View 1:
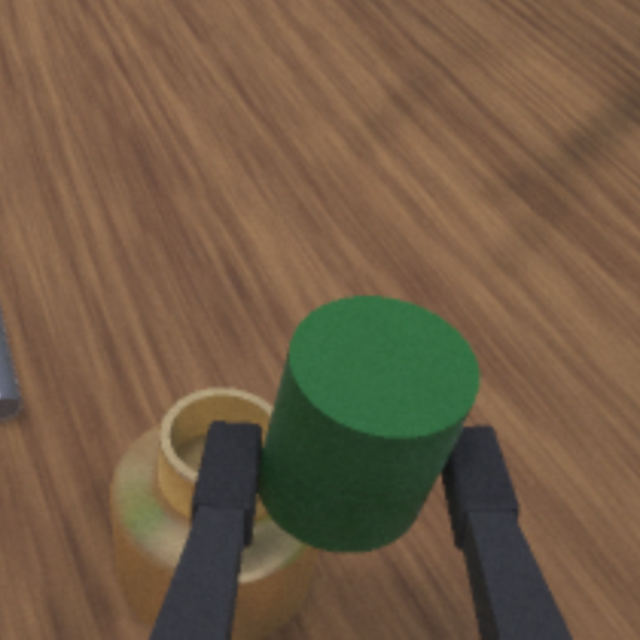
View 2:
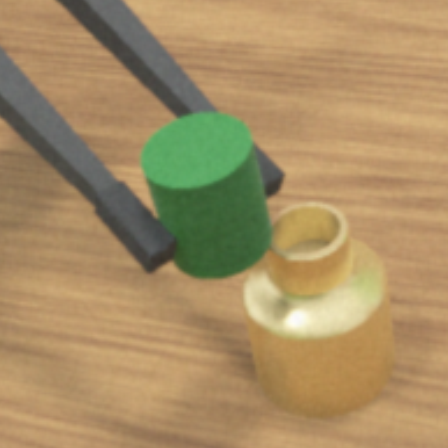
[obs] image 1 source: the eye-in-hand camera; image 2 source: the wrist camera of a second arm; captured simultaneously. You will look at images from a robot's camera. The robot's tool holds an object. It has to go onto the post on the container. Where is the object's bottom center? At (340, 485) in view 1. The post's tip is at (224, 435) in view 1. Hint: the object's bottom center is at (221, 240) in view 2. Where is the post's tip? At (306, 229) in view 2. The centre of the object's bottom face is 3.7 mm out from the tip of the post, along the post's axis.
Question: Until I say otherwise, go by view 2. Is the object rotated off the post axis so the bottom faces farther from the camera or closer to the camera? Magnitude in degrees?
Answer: 3.9° farther

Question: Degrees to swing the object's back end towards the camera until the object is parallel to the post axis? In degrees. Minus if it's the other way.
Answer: -3.9

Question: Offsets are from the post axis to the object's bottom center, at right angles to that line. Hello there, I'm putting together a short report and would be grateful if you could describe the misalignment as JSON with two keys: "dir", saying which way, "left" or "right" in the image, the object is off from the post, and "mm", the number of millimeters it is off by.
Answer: {"dir": "left", "mm": 20.2}

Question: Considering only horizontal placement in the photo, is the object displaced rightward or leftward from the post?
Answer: It's displaced leftward.

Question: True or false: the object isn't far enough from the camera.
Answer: True
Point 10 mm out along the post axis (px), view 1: (227, 398)
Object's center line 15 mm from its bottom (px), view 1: (362, 426)
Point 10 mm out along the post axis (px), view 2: (301, 197)
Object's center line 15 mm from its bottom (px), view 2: (208, 194)
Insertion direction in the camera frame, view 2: [0.10, 0.85, 0.51]
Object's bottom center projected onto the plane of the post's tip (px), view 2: (224, 252)
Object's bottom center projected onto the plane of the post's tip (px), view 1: (336, 497)

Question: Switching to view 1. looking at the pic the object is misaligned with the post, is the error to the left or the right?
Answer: to the right

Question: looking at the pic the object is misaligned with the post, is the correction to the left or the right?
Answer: to the left
